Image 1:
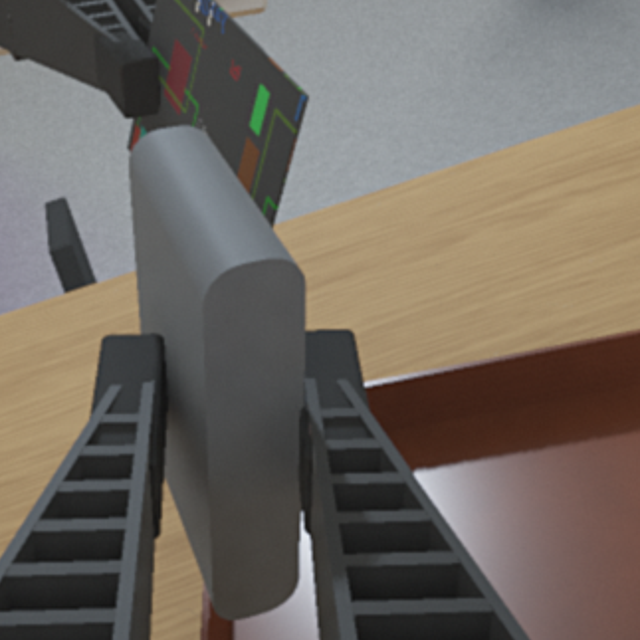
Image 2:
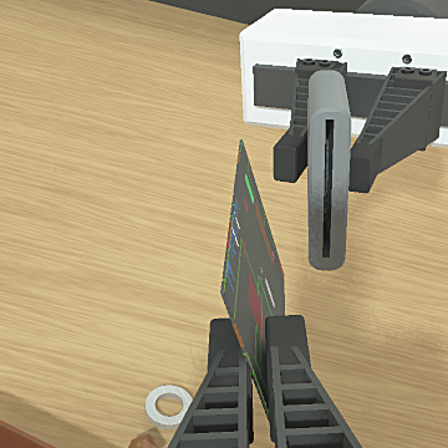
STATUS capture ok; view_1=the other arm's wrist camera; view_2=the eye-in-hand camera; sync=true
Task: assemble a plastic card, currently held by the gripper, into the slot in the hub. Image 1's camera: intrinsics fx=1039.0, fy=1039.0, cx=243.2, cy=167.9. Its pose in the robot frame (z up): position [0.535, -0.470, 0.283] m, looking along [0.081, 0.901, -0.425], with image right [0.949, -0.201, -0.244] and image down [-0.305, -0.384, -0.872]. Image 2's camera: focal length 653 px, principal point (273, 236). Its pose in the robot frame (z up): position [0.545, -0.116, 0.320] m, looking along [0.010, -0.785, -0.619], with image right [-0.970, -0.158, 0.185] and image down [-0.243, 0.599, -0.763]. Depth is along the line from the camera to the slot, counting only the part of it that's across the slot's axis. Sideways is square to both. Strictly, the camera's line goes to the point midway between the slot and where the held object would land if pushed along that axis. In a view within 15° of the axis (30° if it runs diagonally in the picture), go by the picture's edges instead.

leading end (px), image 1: (272, 225)
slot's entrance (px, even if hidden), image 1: (178, 287)
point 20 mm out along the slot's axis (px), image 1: (149, 230)
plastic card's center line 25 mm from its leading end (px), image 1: (227, 164)
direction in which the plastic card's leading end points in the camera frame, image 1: [0.36, 0.47, -0.81]
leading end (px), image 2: (263, 210)
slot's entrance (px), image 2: (327, 192)
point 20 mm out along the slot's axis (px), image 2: (330, 220)
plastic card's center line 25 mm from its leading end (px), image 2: (262, 248)
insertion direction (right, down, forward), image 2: [0.03, -0.53, 0.85]
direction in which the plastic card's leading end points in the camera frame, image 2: [0.00, -0.50, 0.86]
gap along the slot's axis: 13.5 mm
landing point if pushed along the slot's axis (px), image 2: (265, 192)
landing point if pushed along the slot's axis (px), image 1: (298, 262)
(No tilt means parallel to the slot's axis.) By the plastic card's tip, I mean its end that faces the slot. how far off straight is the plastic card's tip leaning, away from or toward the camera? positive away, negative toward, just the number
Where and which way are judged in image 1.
+2°
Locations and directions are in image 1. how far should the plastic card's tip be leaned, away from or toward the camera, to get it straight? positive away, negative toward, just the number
-2°
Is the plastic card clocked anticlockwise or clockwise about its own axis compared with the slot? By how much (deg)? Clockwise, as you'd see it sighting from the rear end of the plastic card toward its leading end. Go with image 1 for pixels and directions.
14° anticlockwise
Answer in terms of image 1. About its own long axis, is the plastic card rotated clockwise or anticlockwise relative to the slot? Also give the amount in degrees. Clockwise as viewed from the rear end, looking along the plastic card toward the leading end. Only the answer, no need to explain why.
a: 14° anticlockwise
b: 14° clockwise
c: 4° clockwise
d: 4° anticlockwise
a
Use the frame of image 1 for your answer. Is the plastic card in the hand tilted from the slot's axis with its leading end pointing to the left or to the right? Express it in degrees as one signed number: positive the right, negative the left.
1
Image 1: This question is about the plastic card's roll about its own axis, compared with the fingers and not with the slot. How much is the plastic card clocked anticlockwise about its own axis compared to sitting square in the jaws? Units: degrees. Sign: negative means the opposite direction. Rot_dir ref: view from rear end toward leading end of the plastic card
14
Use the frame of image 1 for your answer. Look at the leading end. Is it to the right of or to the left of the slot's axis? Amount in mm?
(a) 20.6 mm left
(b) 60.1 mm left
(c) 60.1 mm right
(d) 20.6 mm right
d
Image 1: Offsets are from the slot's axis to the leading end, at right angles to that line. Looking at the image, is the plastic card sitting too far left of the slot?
No
